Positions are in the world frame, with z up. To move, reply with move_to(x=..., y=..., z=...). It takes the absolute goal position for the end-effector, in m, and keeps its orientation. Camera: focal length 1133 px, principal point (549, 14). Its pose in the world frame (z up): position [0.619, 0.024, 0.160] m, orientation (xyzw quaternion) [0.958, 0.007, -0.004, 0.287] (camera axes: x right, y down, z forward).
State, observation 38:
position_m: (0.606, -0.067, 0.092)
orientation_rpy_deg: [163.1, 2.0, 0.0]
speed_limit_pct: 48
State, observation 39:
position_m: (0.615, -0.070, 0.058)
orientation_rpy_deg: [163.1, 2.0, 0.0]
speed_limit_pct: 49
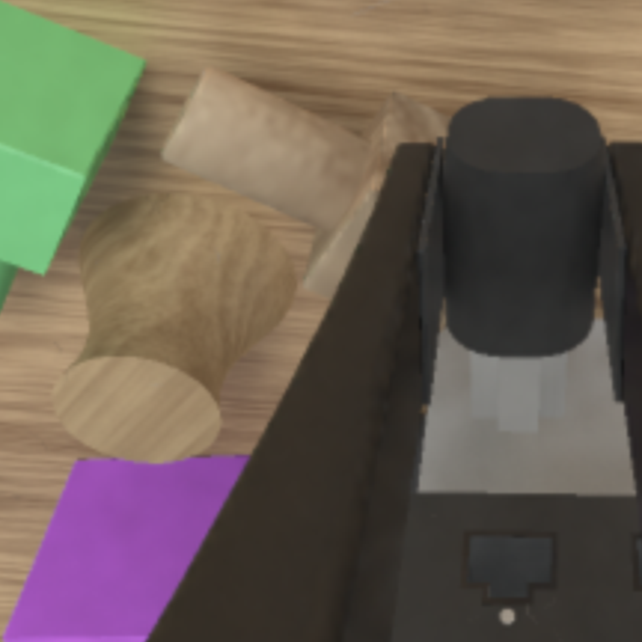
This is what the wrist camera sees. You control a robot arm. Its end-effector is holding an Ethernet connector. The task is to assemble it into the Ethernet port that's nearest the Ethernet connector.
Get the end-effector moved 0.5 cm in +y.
move_to(x=0.615, y=-0.065, z=0.058)
